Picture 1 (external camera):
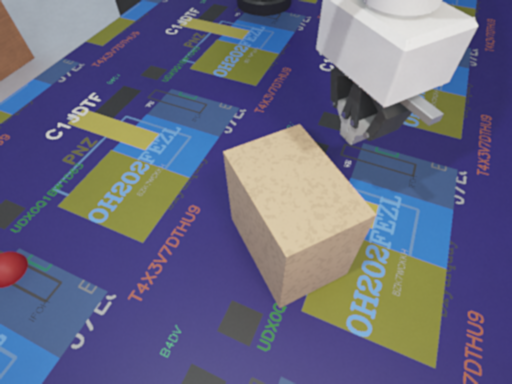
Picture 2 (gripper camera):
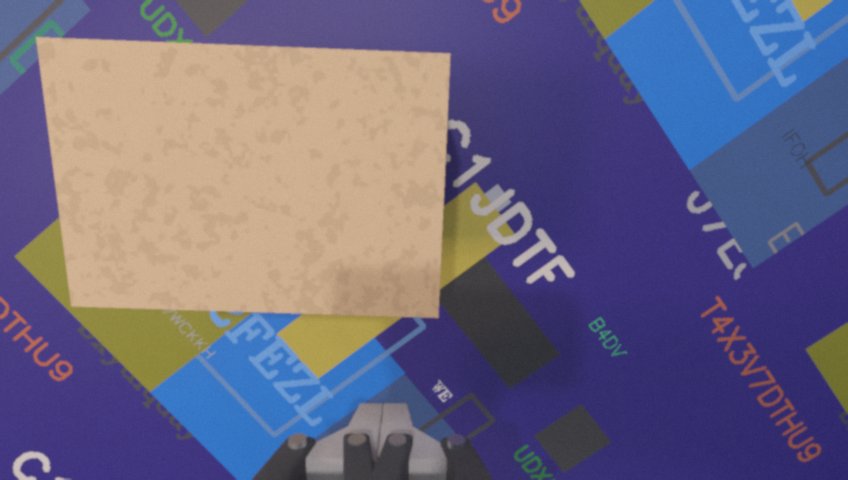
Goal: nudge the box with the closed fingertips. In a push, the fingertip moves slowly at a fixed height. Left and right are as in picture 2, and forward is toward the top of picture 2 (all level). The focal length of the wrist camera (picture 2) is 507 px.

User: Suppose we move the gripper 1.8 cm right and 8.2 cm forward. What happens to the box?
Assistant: It slides, and turns counterclockwise by about 45° (seen from above).
